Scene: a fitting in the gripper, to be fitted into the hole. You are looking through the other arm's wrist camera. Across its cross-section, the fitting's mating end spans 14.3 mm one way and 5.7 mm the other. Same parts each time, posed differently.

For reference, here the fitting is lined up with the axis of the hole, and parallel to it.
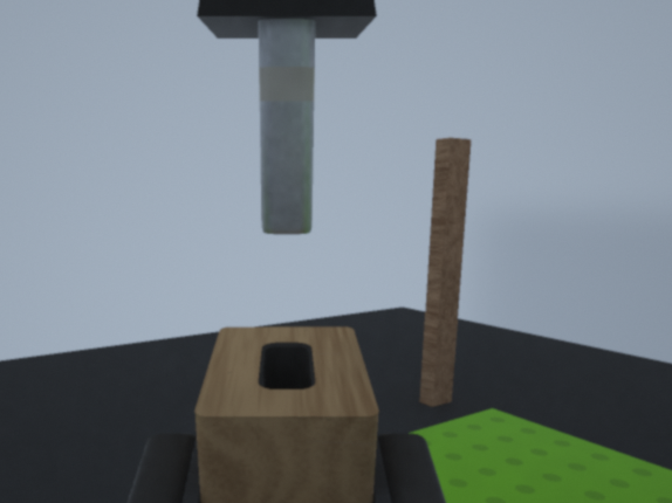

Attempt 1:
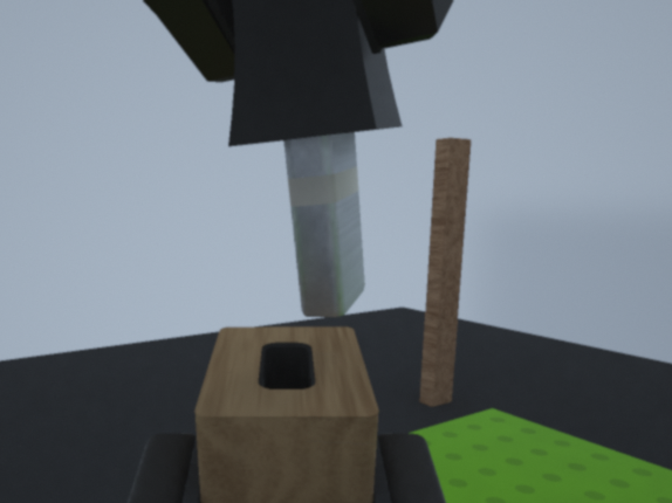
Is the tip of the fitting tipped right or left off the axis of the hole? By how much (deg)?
Right, 6 deg

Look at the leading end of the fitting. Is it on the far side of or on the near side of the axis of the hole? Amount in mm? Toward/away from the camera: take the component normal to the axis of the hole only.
Far side, 3.4 mm

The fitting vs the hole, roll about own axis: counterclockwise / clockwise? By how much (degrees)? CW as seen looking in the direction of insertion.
Clockwise, 19 deg

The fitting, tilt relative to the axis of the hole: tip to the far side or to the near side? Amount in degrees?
Near side, 2 deg

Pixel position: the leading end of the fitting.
x=335, y=301

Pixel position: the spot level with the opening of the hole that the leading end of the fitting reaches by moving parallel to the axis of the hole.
x=333, y=354
